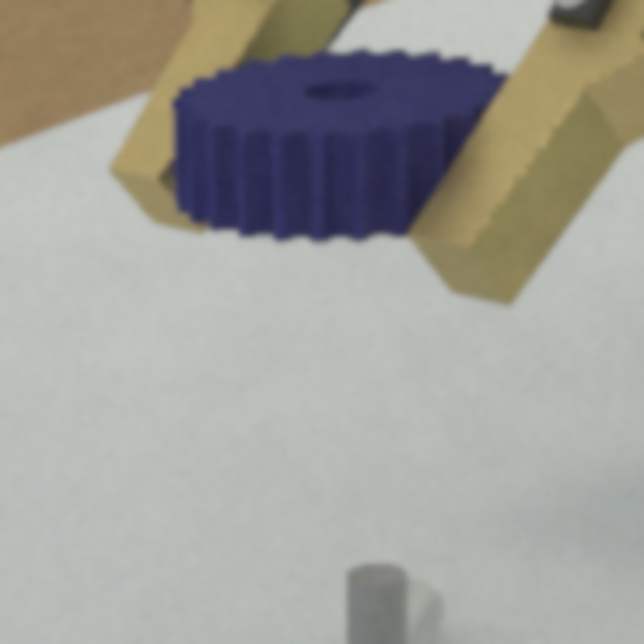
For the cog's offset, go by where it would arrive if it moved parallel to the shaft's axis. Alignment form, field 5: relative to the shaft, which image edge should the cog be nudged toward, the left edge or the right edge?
Right edge
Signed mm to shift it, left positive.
-4.4 mm
